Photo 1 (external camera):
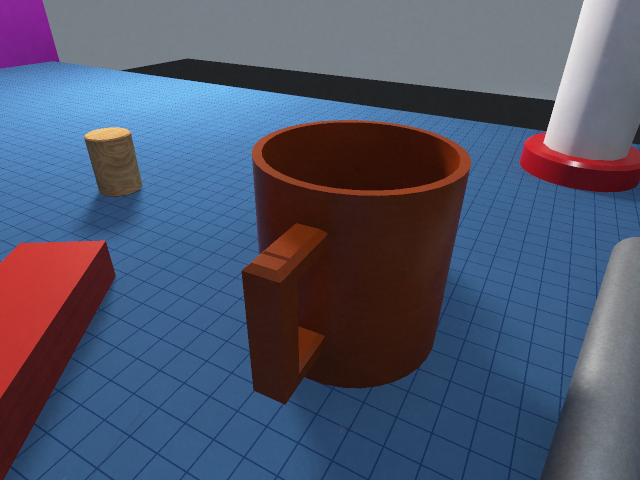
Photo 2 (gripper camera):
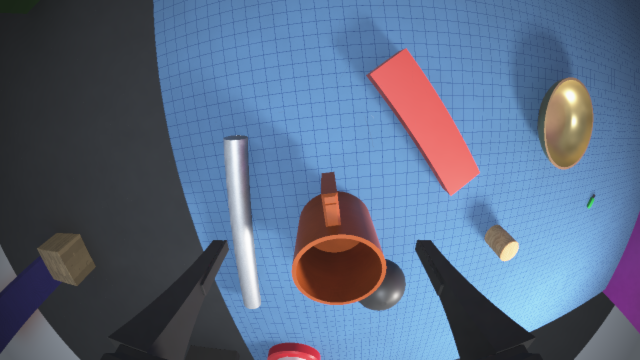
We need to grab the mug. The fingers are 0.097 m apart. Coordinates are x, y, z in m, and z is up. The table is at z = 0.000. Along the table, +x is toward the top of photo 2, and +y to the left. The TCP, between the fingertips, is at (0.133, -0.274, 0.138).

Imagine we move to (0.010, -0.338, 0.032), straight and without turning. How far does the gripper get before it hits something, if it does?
About 0.093 m

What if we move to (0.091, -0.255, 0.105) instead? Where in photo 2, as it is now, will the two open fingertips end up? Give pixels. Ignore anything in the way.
(228, 265) and (364, 268)

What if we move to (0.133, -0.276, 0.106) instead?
(246, 216) and (403, 215)
